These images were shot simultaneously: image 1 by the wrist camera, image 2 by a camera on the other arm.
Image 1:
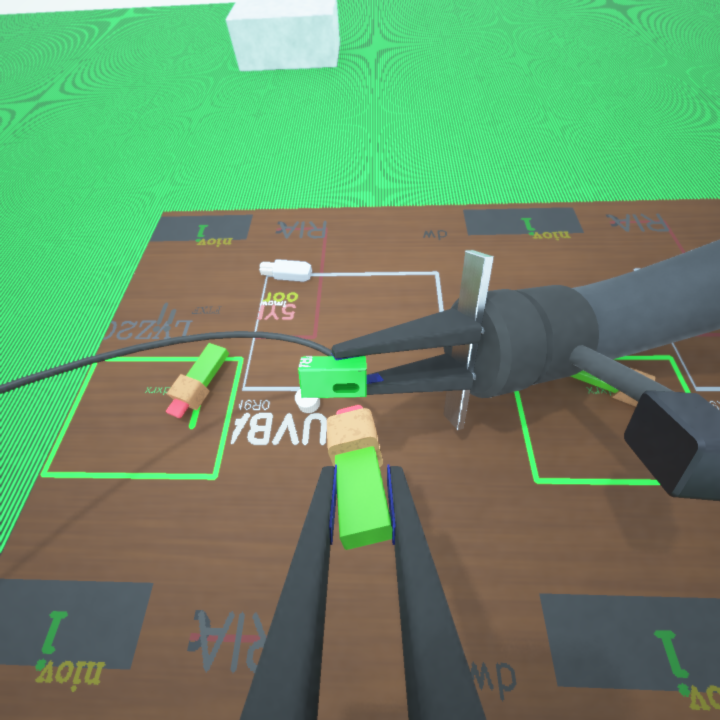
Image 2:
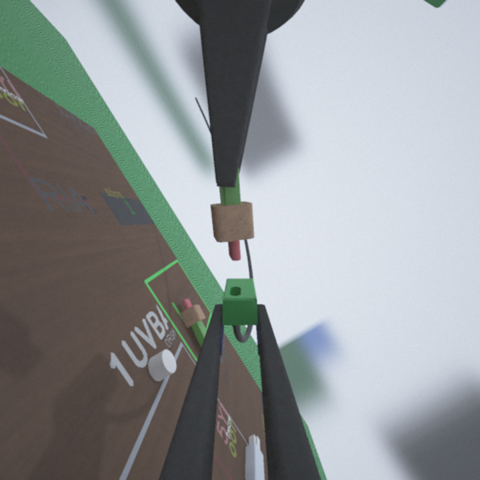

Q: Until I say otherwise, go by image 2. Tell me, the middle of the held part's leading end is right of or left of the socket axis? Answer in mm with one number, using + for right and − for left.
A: -0.3

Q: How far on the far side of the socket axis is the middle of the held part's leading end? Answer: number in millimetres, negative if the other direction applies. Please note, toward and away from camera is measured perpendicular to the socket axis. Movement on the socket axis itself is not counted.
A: -2.1

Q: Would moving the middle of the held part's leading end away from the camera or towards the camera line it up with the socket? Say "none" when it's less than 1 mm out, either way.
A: Away

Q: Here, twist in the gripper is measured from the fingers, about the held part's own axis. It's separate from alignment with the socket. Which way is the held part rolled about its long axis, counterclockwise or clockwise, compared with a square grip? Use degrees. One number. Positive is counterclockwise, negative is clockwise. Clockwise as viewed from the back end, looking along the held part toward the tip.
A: +12

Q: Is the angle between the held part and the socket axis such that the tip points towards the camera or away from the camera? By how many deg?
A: Away, 5 deg

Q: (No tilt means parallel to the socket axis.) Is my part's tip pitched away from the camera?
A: Yes.

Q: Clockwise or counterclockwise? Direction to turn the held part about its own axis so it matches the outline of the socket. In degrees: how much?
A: Clockwise, 13 deg

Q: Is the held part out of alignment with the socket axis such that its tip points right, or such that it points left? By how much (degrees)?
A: Right, 4 deg

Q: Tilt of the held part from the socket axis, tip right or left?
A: Right
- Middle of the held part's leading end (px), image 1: (349, 410)
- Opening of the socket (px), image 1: (345, 388)
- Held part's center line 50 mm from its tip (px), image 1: (361, 492)
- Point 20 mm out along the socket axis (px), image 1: (345, 408)
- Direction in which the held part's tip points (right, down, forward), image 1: [-0.12, -0.54, 0.84]
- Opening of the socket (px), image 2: (235, 291)
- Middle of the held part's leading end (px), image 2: (234, 257)
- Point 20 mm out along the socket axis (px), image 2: (235, 259)
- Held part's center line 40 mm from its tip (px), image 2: (229, 188)
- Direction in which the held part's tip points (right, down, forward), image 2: [0.08, 0.97, 0.23]
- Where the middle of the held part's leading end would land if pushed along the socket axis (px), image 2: (234, 292)
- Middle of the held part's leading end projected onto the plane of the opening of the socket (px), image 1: (349, 388)

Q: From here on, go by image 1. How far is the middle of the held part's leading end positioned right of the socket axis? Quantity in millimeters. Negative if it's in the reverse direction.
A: +2.2

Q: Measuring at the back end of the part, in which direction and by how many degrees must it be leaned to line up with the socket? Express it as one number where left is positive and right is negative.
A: +5°

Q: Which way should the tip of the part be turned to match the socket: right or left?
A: Right
